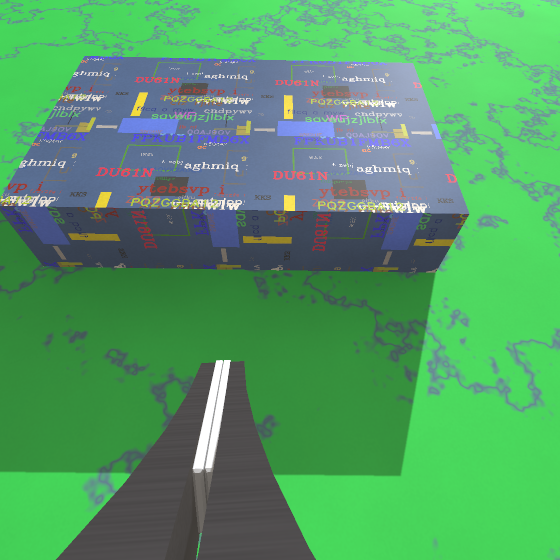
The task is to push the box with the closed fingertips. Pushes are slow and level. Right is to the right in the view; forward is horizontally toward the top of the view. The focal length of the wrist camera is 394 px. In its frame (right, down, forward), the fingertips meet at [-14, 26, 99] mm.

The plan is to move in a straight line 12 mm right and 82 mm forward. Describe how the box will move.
It slides, and turns counterclockwise by about 10° (seen from above).
